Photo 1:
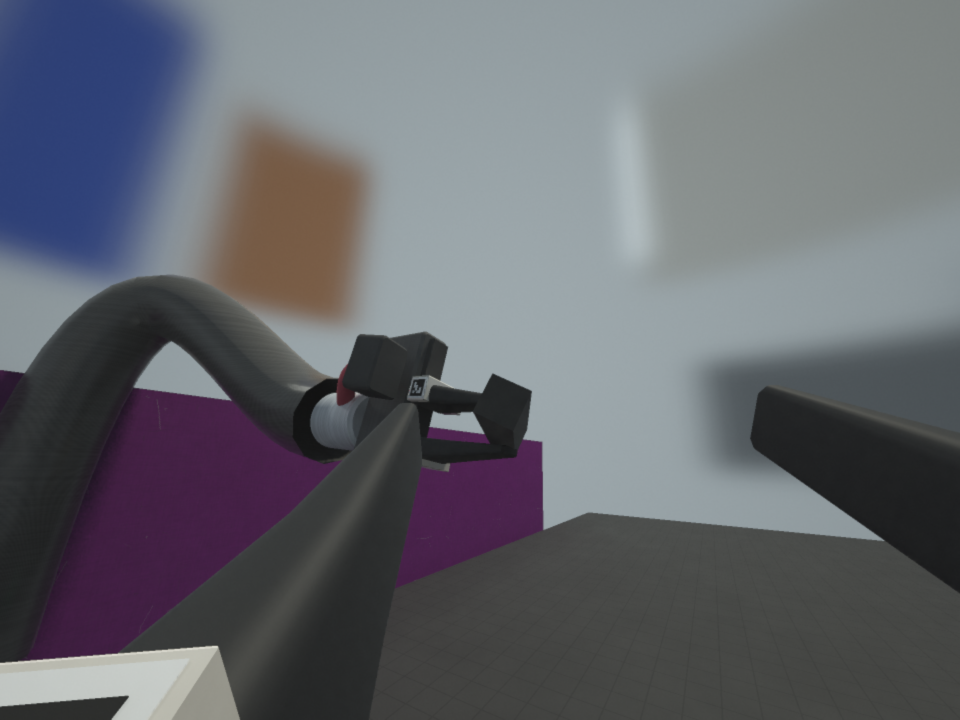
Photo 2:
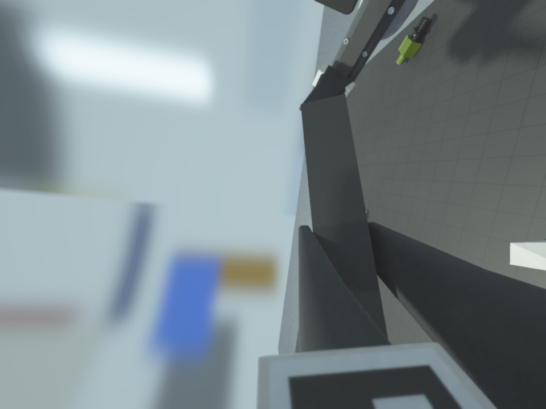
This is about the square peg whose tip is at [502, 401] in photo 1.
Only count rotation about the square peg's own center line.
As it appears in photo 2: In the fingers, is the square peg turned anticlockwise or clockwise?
anticlockwise
